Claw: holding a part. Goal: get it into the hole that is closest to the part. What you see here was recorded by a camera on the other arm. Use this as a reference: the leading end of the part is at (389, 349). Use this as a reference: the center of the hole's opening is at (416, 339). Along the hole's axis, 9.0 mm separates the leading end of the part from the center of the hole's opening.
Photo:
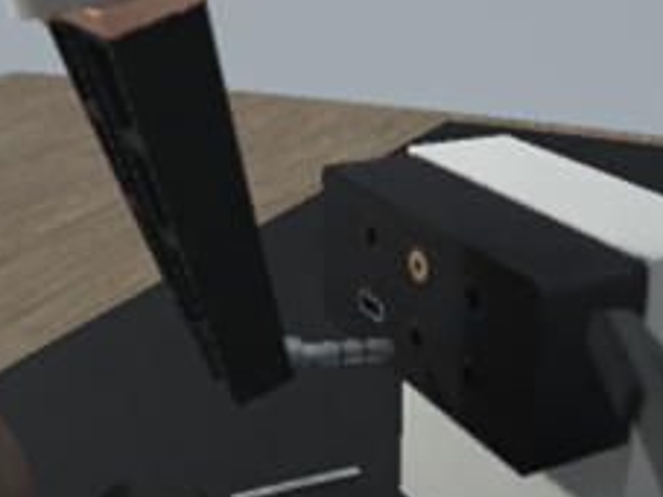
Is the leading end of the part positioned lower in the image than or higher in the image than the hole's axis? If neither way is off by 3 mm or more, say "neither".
neither
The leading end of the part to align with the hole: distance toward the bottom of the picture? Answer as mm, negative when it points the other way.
-1.1
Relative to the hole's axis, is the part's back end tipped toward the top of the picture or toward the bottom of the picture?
Up
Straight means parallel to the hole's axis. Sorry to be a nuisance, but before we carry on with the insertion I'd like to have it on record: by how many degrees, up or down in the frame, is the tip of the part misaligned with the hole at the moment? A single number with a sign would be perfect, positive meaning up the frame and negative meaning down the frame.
-7°
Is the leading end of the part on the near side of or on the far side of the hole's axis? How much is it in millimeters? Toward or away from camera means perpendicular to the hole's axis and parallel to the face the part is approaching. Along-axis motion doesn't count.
Far side, 0.7 mm
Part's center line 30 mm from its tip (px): (296, 355)
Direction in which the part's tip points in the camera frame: [0.90, 0.00, 0.44]
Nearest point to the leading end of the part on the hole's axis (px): (389, 345)
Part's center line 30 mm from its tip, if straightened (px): (296, 368)
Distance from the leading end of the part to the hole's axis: 1.3 mm
